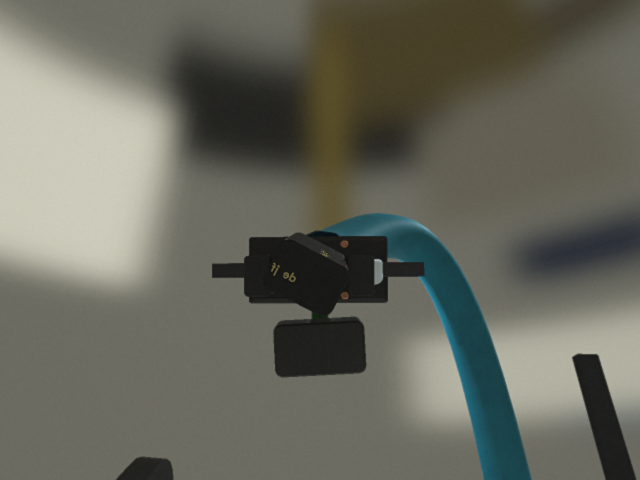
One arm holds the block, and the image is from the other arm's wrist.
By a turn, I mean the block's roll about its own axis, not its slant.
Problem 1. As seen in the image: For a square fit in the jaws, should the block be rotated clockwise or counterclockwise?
Counterclockwise
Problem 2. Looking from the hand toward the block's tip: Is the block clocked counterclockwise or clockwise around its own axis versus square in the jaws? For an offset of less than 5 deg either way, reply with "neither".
Counterclockwise
